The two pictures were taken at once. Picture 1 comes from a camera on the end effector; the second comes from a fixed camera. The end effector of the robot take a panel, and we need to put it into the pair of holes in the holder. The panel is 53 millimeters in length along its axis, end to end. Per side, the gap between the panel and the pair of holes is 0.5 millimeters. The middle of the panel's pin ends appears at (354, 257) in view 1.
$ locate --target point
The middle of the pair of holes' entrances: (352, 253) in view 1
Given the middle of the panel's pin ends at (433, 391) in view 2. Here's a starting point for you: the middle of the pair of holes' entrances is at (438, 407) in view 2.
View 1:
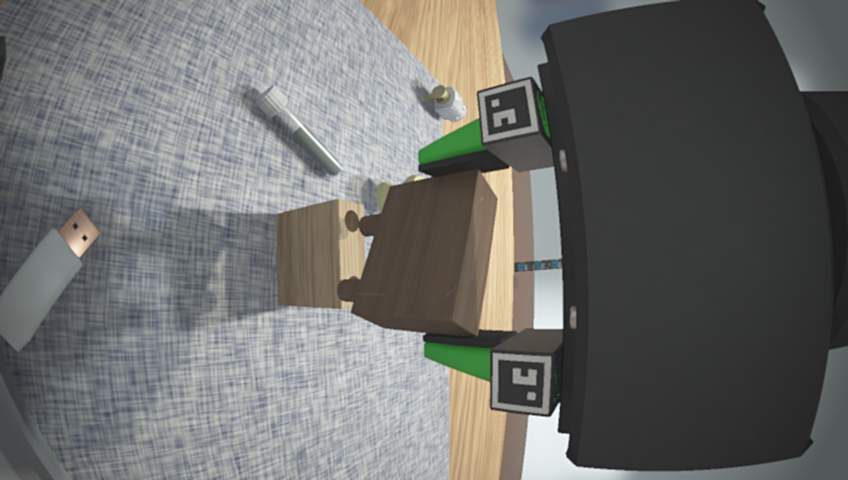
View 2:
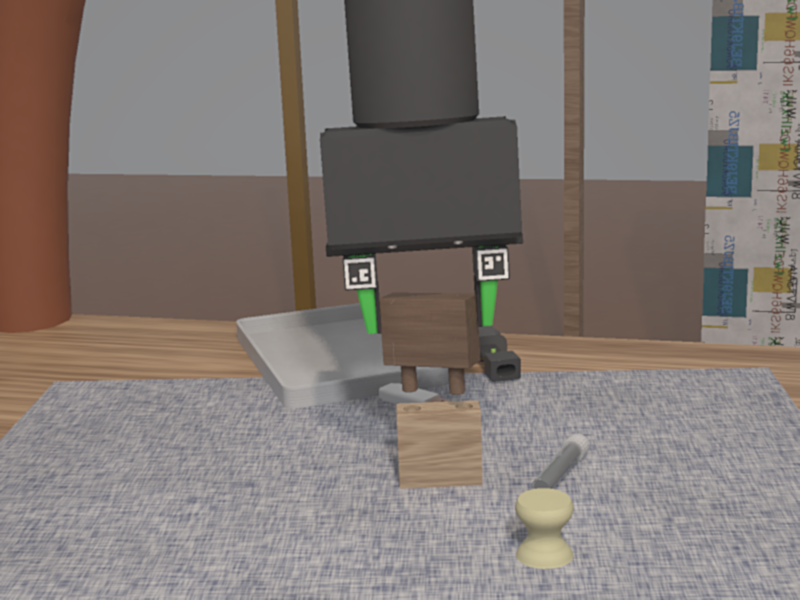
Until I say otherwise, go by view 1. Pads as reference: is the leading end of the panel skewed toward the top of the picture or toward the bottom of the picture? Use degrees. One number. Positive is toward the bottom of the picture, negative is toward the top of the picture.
0
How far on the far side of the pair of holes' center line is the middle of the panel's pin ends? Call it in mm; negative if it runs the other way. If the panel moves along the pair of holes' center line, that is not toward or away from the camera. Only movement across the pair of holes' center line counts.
-6.6
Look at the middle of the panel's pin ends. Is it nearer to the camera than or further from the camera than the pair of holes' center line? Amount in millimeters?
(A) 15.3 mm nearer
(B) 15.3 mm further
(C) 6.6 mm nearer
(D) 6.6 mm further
C
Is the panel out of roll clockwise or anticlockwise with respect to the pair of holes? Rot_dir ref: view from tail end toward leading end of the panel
Clockwise
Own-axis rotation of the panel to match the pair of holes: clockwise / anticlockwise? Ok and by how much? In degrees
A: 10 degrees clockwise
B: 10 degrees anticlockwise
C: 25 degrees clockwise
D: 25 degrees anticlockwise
D
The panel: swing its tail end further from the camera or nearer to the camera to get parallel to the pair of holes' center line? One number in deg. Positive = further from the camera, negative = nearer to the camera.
6
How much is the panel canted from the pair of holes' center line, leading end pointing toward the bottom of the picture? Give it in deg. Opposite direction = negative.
-1
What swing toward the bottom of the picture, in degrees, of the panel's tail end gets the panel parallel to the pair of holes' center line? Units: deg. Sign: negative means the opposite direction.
-1
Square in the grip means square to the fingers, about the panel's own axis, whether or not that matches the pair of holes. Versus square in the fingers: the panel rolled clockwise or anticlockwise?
Clockwise
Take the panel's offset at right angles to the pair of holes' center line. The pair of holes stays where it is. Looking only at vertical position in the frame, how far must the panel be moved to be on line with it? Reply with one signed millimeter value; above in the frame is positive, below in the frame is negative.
+1.4 mm
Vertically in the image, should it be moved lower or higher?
Higher
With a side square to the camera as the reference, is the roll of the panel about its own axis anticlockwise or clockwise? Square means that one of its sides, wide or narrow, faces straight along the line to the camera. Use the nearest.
Clockwise
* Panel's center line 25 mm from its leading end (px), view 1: (405, 254)
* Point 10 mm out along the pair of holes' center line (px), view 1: (371, 252)
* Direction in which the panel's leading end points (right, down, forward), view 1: [-0.82, 0.08, 0.57]
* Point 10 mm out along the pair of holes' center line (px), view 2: (437, 390)
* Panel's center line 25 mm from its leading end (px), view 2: (430, 347)
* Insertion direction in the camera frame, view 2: [0.04, 0.96, 0.28]
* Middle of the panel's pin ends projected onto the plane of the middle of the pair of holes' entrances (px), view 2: (433, 403)
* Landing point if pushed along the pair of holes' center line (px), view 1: (342, 258)
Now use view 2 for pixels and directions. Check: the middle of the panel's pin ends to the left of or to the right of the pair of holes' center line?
Left
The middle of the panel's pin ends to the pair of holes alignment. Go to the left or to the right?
Right
